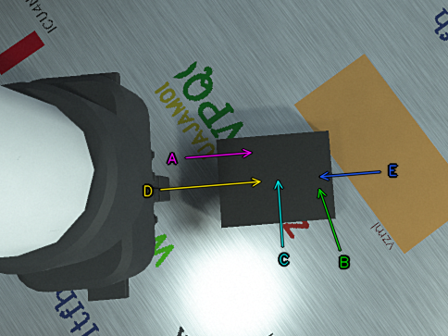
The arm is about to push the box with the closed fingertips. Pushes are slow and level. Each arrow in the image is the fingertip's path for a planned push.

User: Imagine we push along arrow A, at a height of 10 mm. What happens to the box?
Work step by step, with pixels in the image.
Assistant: The push goes from (185, 157) to (250, 152).
In the image, it goes mostly right.
The center of mass is at (277, 179).
The push's line passes above the center of mass.
Pushing right, above the center of mass, turns it clockwise.
Answer: It slides, and turns clockwise by about 15° (seen from above).
